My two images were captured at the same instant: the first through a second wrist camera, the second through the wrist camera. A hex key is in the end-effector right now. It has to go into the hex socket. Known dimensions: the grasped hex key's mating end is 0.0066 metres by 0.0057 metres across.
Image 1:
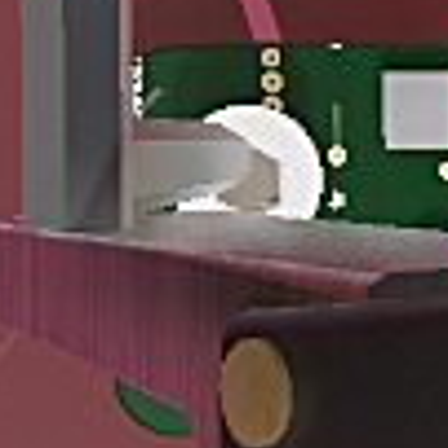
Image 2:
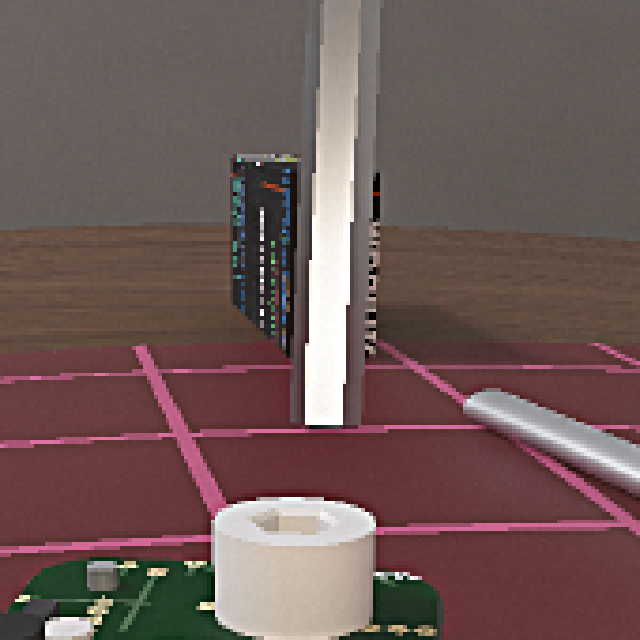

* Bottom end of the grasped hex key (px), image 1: (220, 158)
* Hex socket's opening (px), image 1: (247, 180)
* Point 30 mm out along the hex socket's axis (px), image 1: (263, 193)
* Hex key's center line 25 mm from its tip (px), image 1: (175, 162)
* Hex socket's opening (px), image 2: (294, 520)
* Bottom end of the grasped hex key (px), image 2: (325, 427)
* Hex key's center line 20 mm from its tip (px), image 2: (335, 208)
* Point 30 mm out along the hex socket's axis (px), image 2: (299, 187)
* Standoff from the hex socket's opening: 8 mm
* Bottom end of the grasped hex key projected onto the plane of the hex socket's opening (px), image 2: (323, 512)
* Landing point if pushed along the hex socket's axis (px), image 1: (218, 156)

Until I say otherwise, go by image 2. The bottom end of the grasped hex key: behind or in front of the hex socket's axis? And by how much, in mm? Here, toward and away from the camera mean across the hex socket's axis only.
3 mm behind

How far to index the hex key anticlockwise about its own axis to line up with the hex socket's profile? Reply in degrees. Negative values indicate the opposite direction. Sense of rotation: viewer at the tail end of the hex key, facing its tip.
0

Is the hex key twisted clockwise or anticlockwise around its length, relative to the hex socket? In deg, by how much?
0°

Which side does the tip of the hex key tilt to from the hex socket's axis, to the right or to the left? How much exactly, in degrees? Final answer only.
1° left

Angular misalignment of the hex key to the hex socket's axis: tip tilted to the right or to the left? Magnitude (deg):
1° left

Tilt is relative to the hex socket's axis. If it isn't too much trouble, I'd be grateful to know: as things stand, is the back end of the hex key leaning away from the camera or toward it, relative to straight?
Away

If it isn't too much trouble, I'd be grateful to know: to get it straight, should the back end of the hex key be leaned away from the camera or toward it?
Toward

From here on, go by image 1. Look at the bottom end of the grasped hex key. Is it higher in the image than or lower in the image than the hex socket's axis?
Higher

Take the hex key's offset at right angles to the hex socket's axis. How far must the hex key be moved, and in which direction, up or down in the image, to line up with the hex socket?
2 mm down

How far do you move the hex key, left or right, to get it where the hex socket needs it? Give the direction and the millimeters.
3 mm right
